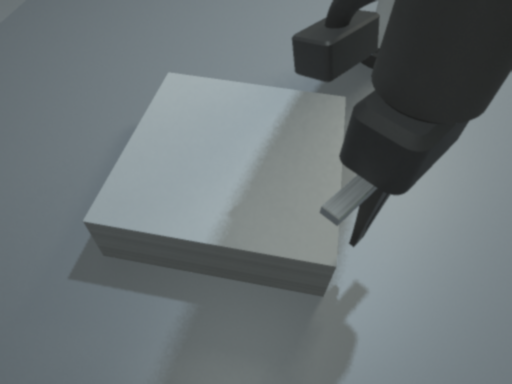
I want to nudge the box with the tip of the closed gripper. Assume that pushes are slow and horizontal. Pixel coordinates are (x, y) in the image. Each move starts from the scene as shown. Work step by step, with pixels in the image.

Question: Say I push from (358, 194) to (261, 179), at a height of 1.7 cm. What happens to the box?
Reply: Center of mass: (235, 169)
The line of the push goes through the center of mass.
That leaves almost no lever to turn it.
Answer: It slides along with almost no turn.

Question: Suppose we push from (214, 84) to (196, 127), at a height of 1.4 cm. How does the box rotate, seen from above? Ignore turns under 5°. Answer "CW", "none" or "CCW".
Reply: Center of mass: (235, 169)
Looking along the push, its line passes 5.4 cm right of the center of mass.
Pushing on the right turns it counterclockwise.
Answer: CCW
